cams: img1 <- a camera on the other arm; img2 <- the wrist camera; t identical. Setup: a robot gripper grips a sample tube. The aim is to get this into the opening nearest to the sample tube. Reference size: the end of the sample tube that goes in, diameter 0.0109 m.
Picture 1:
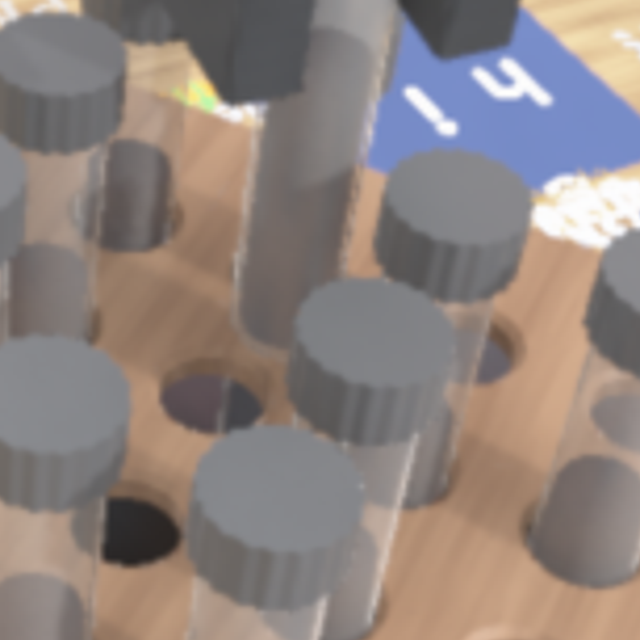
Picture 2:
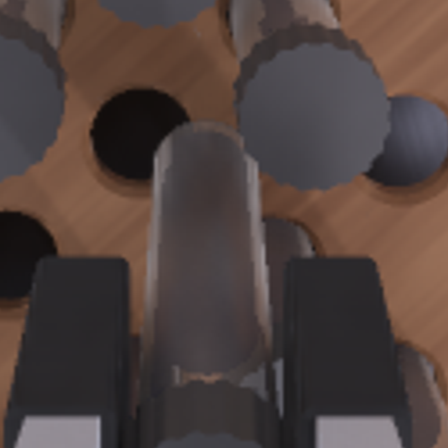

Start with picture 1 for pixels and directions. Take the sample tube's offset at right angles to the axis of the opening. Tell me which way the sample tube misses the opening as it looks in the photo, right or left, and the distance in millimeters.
Right, 6 millimeters

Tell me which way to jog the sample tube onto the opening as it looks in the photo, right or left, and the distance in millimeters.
Left, 6 millimeters

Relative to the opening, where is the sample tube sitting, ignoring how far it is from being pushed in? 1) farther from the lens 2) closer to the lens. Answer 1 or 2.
1

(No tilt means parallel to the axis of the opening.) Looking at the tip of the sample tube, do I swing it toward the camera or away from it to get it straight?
Toward
